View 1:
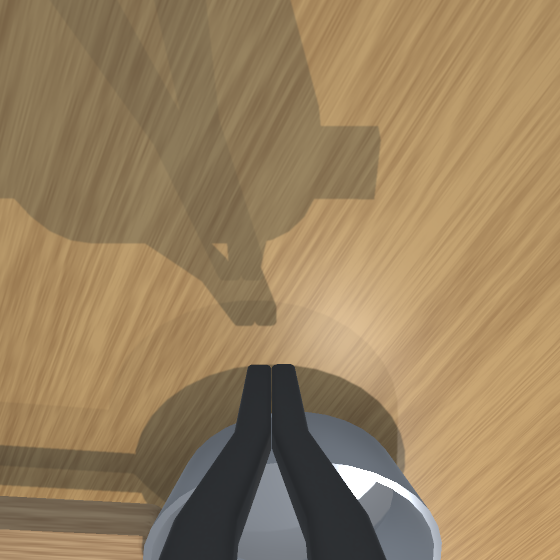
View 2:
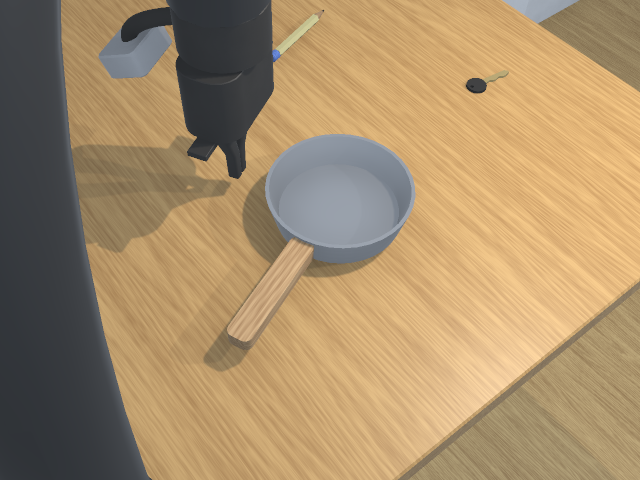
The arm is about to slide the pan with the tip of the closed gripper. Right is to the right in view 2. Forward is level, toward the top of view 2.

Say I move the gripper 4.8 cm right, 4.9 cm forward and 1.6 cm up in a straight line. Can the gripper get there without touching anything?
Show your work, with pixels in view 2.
Path of the gripper's tip: (237, 171) to (290, 121)
Height above the table: 2.3 cm to 3.9 cm
Nothing is in the way.
Answer: Yes
